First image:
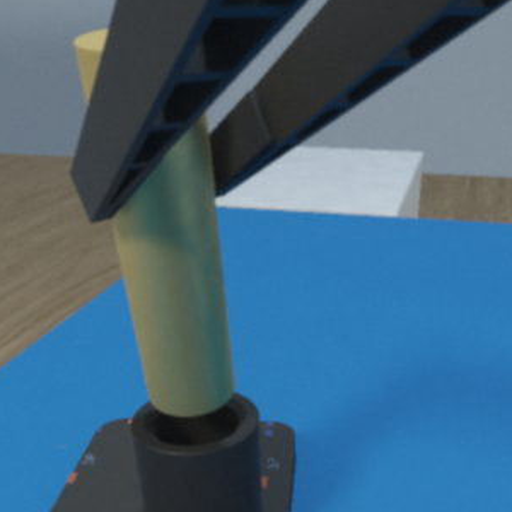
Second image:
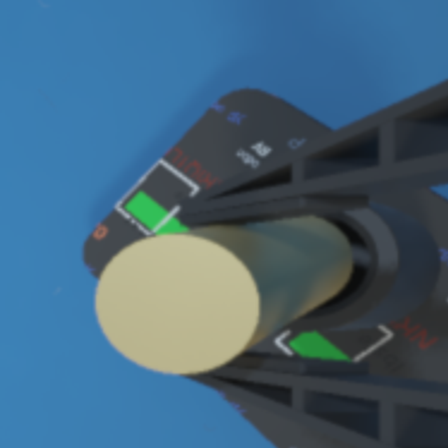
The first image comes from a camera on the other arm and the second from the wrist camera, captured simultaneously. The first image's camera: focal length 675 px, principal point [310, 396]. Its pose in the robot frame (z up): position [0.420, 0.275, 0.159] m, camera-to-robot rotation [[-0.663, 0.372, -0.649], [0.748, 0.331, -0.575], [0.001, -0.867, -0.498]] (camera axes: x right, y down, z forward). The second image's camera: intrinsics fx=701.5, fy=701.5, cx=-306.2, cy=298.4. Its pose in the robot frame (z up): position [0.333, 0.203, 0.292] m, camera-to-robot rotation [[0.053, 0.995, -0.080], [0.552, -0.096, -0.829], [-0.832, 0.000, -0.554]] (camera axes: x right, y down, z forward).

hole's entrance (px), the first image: [195, 417]
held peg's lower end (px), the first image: [192, 388]
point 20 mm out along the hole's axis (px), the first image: [189, 356]
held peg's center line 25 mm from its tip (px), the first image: [180, 313]
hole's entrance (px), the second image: [301, 262]
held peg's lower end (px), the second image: [287, 261]
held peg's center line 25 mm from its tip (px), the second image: [263, 270]
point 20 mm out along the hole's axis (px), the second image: [273, 259]
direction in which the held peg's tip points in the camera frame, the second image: [0.76, -0.12, 0.63]
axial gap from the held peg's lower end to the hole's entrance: 9.7 mm
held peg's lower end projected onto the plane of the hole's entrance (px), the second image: [301, 262]
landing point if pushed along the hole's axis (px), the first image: [195, 417]
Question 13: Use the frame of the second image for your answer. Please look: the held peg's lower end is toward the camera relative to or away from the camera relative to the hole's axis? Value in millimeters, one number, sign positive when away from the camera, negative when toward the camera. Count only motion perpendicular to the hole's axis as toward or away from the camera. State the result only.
+0.1
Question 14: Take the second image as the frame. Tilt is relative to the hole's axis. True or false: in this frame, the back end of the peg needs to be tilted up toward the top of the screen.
True
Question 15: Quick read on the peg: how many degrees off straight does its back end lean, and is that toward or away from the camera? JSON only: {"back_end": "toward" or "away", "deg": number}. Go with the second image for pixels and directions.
{"back_end": "toward", "deg": 7}
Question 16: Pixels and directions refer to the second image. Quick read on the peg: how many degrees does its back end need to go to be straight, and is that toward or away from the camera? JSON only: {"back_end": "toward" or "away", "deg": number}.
{"back_end": "away", "deg": 7}
